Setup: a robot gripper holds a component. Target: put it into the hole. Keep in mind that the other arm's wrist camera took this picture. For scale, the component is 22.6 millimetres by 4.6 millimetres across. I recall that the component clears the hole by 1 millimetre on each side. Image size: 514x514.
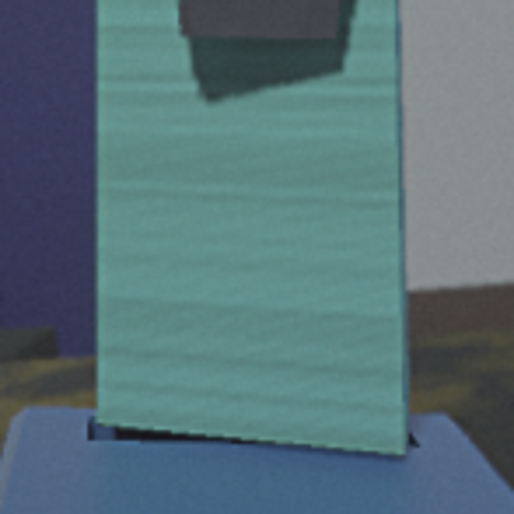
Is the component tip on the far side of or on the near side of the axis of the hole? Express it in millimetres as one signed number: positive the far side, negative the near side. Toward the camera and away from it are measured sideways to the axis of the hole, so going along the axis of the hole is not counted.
-2.5
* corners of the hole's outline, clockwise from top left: (88, 416), (403, 421), (420, 446), (86, 440)
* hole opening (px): (248, 430)
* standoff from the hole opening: 0.6 mm
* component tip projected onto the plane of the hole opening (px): (251, 440)
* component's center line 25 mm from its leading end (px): (247, 93)
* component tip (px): (251, 432)

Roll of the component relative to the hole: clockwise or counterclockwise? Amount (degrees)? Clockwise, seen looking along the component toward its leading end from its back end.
clockwise, 16 degrees

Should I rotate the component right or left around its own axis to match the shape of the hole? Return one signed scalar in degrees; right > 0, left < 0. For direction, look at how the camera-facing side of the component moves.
16
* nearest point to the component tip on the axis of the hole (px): (248, 423)

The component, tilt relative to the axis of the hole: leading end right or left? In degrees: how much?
0 degrees

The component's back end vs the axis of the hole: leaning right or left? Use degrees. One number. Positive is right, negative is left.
0
